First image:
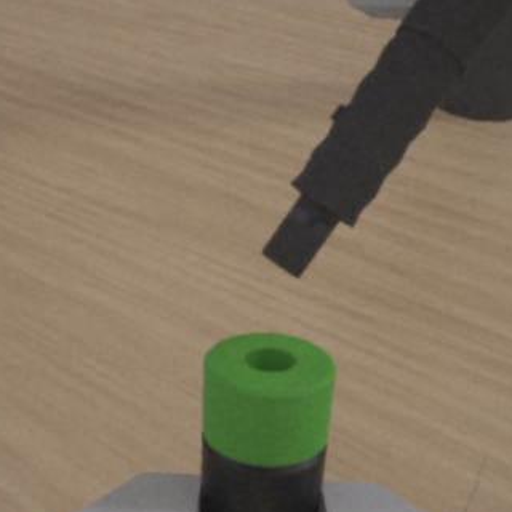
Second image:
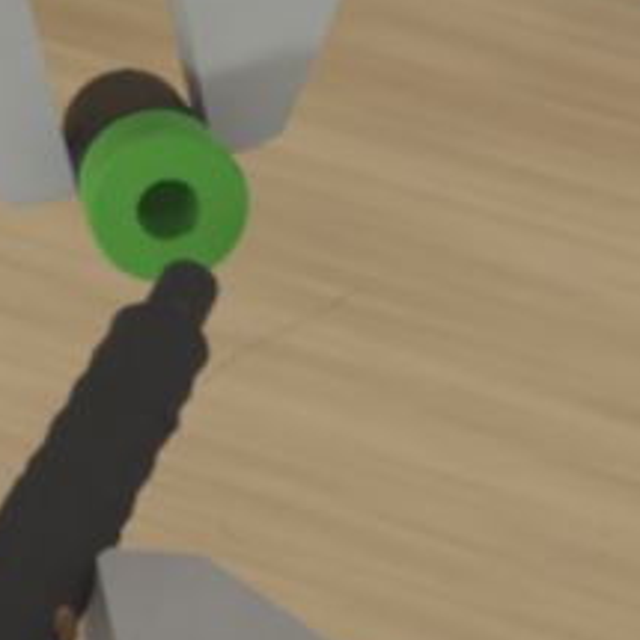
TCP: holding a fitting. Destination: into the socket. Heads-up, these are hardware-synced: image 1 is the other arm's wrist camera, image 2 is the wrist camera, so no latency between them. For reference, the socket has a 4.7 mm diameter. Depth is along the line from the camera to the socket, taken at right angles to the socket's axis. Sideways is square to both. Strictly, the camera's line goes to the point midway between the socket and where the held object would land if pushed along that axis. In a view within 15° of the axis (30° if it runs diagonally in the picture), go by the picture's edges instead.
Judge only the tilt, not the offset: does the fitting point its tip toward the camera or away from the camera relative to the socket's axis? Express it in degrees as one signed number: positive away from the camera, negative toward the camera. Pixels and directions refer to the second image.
-5
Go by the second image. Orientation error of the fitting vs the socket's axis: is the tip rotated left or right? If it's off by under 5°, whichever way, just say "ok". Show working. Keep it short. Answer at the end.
Tip at (190, 282)
20 mm back along its center line: (76, 493)
If it were straight, that would be at (261, 419)
The difference has a component of 204.3 px left
At about 18.23 px/mm, that's 204.3 / 18.23 = 11.2 mm
Its tail end leans asin(11.2 / 20) = 34° that way, so its tip points right
So: right
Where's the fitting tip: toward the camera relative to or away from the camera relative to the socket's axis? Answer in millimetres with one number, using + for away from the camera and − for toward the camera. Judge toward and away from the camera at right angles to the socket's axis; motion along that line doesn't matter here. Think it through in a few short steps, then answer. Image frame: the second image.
The second image: tip at (190, 282), socket at (169, 210)
The first image: tip at (279, 265), socket at (269, 359)
Let g be the gap along the axis, d the offset away from the second image's camera, and s the offset to the right in the second image
s ≈ -1.0 mm
In the second image it looks 5.1 mm out along the axis: 0.34 g + 0.94 d + 0.02 s = 5.1
In the first image it looks 8.3 mm out along the axis: 0.89 g + 0.44 d - 0.13 s = 8.3
Solving: g = 7.9 mm, d = 2.6 mm
So: 2.6
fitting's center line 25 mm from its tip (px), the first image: (456, 14)
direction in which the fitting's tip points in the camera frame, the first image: [-0.57, 0.81, 0.17]
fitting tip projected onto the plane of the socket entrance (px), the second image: (171, 244)
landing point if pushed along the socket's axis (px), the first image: (273, 345)
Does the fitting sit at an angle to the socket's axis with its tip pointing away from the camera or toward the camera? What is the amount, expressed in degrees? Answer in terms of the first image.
toward, 15°
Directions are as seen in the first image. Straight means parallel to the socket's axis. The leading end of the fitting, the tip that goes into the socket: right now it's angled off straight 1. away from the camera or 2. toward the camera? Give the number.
2
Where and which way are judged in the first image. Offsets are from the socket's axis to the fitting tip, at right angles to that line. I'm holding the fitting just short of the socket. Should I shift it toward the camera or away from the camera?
I should shift it toward the camera.
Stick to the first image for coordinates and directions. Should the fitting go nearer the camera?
Yes
